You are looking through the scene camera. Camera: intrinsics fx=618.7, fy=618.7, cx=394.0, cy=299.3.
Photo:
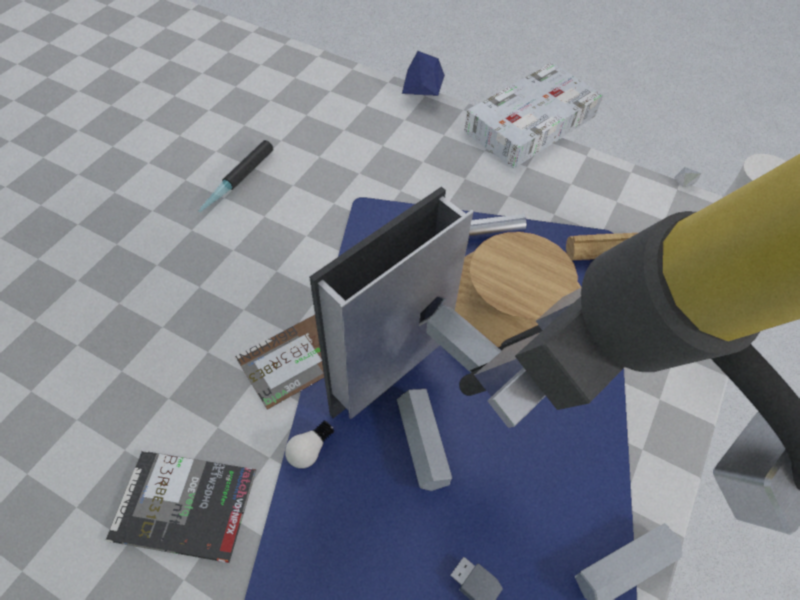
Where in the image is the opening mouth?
(431, 310)
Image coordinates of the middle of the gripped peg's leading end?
(437, 317)
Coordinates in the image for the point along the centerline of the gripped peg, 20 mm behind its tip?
(459, 337)
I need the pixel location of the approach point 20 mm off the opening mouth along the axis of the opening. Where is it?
(454, 330)
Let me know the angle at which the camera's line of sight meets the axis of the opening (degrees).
69.6
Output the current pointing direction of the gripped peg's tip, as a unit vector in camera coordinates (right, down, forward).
[-0.68, -0.61, 0.40]
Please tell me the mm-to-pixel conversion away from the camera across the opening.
0.5
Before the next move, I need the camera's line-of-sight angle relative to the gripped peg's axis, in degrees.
70.4
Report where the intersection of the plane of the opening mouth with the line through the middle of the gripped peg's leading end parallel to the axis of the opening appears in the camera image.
(430, 311)
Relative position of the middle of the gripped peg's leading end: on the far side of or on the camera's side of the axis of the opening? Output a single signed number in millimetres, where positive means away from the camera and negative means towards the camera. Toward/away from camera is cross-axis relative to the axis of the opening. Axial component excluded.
-1.0
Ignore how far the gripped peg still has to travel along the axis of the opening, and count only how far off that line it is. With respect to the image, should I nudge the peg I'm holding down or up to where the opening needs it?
up
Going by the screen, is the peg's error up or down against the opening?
The error is down on the screen.
